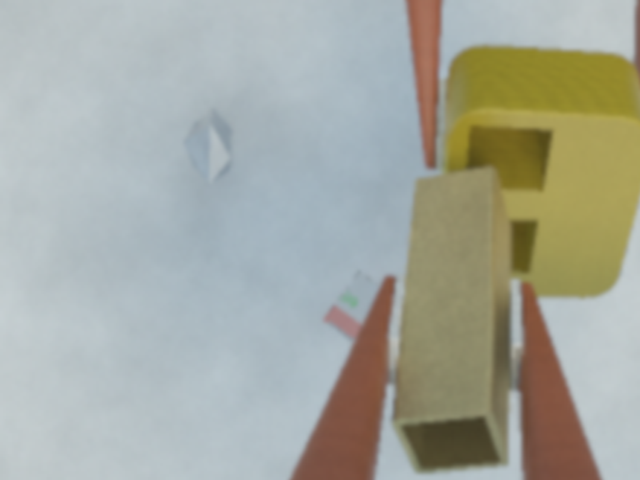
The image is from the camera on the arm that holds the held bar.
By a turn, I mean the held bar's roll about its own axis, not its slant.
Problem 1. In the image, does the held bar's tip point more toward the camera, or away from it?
away

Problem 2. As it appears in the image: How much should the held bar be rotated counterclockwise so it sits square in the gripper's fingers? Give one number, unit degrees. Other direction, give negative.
-15

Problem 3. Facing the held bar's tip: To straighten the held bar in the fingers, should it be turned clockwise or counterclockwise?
counterclockwise

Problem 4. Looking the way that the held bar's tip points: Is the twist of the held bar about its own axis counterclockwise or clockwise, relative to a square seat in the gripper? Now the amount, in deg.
counterclockwise, 15 degrees
